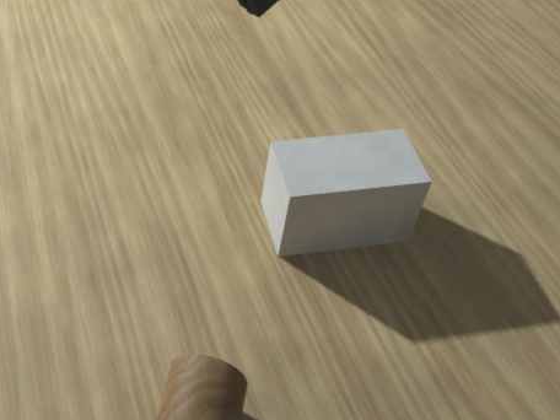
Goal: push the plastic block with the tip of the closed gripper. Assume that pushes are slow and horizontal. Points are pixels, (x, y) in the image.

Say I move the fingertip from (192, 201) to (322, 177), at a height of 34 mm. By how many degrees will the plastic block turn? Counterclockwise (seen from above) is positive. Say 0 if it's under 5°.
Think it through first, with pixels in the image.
In the image, it goes mostly right.
The center of mass is at (340, 192). Projected to the push's height, it's at (346, 173).
The push's line passes through the center of mass.
Pushing right, through the center of mass, slides it with almost no turn.
Answer: 0
